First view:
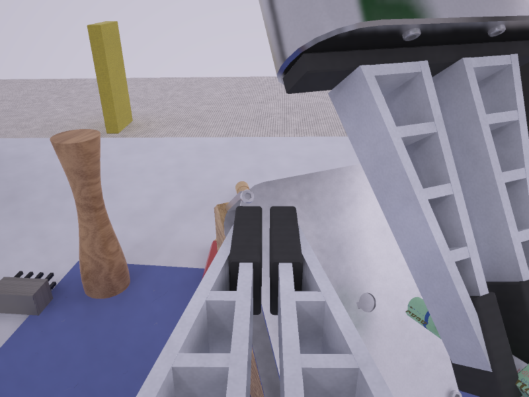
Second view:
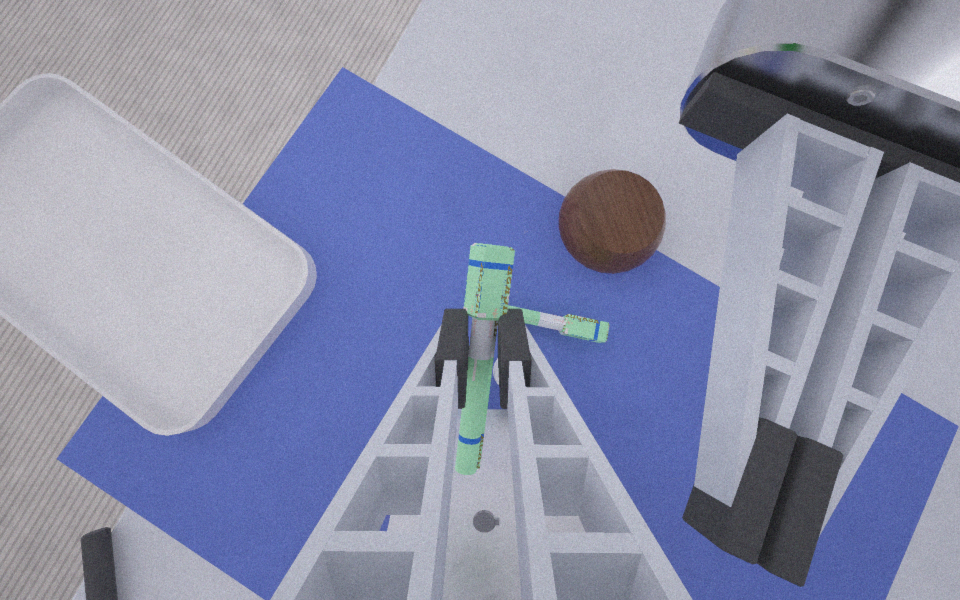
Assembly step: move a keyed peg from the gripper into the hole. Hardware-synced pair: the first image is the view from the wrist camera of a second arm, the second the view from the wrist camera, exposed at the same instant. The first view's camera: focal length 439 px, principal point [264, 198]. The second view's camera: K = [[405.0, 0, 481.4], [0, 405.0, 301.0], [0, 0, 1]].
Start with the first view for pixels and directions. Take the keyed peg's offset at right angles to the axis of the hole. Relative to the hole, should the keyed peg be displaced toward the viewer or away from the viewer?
Toward the viewer
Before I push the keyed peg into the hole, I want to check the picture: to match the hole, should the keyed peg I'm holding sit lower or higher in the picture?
higher
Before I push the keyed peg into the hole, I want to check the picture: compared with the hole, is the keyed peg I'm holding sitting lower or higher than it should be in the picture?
lower
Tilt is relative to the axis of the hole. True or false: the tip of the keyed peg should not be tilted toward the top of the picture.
True
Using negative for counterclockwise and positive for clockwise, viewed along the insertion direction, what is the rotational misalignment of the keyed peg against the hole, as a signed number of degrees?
-25°
